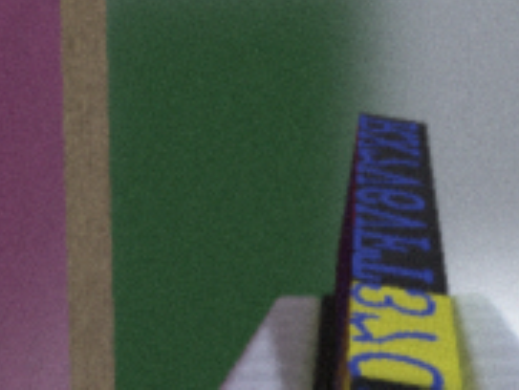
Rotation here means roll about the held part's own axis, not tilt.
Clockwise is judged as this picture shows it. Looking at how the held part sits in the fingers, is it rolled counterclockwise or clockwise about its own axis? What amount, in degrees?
clockwise, 10°
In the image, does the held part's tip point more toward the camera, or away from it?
away
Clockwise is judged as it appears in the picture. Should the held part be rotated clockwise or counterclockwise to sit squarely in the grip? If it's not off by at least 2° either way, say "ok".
counterclockwise
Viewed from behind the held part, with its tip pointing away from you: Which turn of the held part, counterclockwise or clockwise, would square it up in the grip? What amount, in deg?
counterclockwise, 10°
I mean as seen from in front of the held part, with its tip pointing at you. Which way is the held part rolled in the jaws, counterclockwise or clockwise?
counterclockwise
